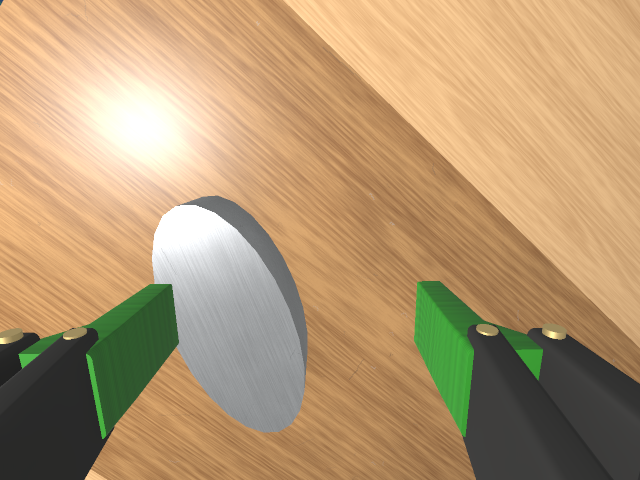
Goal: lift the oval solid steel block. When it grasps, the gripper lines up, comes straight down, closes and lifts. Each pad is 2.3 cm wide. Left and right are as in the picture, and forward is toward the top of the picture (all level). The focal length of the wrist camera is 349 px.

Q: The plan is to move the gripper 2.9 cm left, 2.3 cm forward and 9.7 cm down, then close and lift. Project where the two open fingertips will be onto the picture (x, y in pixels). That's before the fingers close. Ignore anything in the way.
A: [189, 208] and [327, 206]

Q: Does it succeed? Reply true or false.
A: false

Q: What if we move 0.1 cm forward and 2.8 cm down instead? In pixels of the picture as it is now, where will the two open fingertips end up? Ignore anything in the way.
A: [202, 282] and [398, 280]

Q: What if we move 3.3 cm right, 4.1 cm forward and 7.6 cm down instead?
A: [289, 179] and [446, 177]

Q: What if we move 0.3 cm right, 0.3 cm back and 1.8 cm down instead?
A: [202, 301] and [412, 299]

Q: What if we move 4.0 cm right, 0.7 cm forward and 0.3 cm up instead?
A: [290, 301] and [542, 298]

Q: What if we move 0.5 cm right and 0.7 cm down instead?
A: [197, 305] and [423, 303]

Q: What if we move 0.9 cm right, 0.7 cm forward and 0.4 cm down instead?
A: [204, 290] and [441, 288]

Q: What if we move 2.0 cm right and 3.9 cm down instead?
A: [253, 276] and [436, 274]

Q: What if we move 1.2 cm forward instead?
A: [172, 280] and [417, 278]
